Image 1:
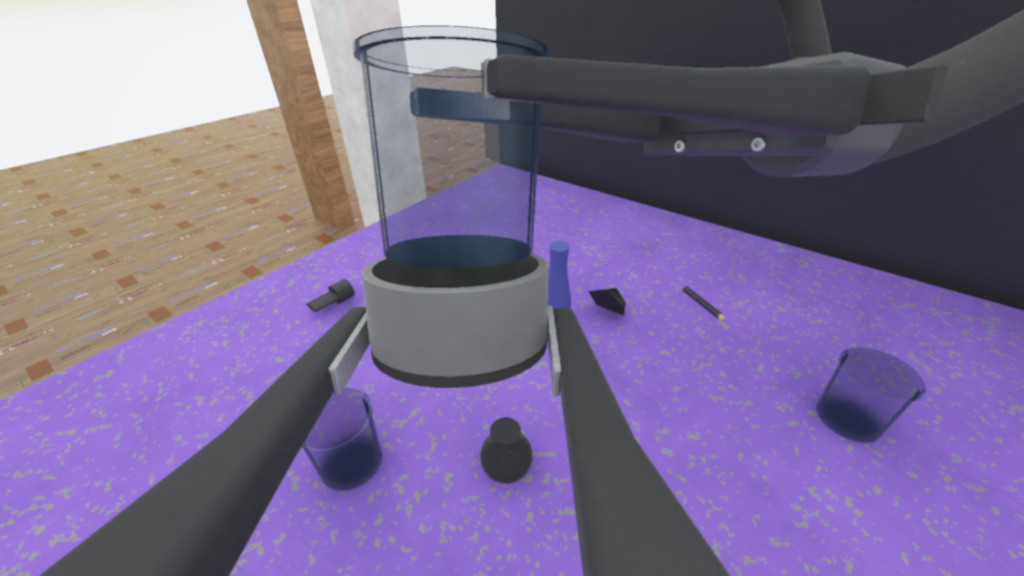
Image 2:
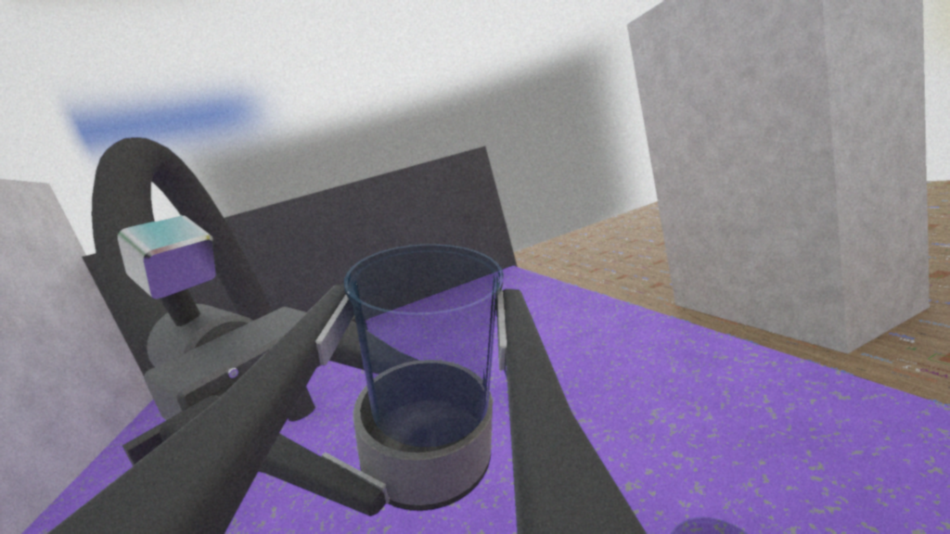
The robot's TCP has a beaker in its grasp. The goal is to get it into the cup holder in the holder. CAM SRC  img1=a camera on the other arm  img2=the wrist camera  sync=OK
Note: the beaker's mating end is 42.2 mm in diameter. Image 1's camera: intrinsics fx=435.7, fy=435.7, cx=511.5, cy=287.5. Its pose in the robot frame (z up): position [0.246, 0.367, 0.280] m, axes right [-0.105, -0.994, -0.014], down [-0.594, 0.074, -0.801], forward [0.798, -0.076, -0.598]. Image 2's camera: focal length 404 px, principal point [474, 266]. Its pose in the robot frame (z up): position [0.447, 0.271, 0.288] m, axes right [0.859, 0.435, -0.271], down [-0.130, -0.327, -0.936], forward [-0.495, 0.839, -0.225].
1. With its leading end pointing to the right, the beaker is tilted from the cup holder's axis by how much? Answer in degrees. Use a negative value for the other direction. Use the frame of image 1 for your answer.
-1
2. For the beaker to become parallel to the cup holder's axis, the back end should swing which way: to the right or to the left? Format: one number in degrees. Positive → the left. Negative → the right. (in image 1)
1
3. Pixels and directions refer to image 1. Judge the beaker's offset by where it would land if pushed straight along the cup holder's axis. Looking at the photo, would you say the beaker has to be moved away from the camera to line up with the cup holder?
No
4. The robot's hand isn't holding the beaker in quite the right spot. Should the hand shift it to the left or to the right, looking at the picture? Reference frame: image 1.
It should shift it to the left.
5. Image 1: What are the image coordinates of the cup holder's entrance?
[457, 263]
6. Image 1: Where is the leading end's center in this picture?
[459, 250]
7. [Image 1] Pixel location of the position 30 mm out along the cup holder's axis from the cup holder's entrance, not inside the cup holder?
[451, 152]
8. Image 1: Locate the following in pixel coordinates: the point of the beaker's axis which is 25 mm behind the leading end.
[456, 159]
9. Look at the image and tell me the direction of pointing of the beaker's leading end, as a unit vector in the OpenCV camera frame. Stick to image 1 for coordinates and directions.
[0.00, 0.96, 0.29]
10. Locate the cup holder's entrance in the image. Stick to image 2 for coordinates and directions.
[424, 401]
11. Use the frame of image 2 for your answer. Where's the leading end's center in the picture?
[430, 399]
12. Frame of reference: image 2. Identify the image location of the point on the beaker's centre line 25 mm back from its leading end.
[428, 342]
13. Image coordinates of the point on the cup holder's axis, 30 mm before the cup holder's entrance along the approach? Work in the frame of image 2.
[420, 333]
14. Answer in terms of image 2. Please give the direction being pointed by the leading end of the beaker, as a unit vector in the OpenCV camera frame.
[-0.01, 0.91, 0.42]
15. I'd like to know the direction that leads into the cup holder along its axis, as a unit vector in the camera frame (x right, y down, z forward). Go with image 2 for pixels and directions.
[-0.01, 0.91, 0.41]
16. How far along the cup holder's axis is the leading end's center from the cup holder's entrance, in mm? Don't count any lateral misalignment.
3.1 mm
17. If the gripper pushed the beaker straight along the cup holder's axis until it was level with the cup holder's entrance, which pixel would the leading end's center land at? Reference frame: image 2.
[431, 405]
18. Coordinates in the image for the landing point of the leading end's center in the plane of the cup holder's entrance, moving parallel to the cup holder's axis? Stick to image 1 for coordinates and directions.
[460, 260]
